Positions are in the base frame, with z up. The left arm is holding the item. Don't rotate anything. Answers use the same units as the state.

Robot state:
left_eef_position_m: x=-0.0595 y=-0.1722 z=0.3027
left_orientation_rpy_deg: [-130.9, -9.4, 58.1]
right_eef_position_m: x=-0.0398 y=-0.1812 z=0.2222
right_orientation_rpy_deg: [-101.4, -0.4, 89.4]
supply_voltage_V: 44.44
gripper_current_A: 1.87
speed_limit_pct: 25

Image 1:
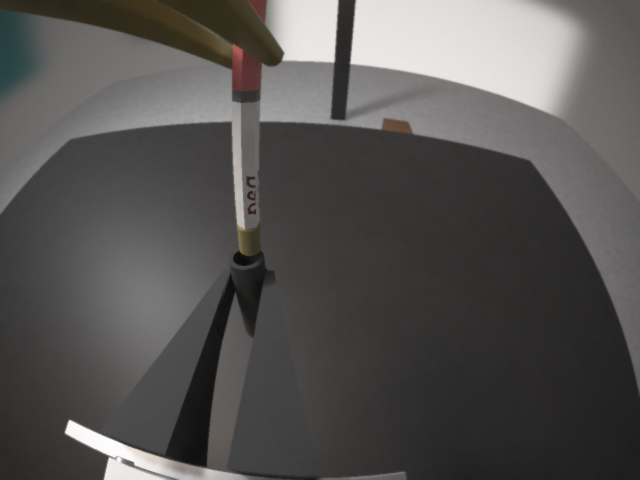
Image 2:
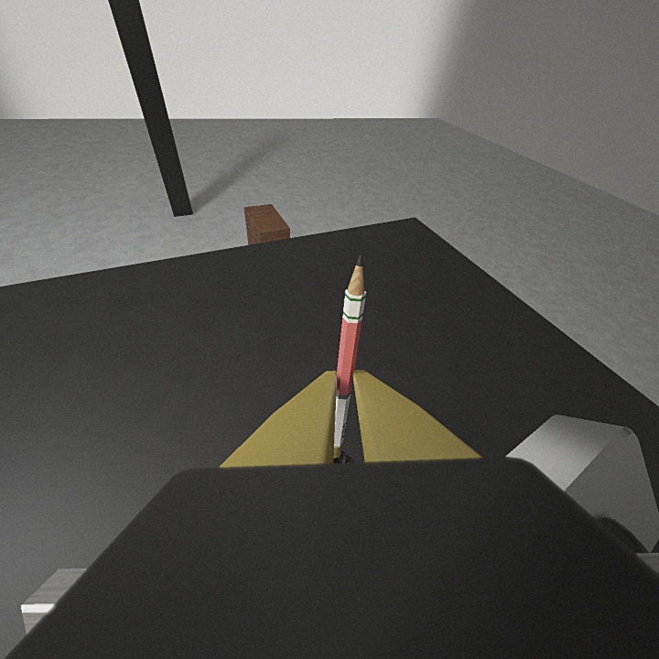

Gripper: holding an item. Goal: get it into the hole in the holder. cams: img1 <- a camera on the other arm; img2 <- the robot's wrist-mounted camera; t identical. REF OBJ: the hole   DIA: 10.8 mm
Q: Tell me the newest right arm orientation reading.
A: [-101.4, -0.4, 89.4]
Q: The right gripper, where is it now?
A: x=-0.0398 y=-0.1812 z=0.2222
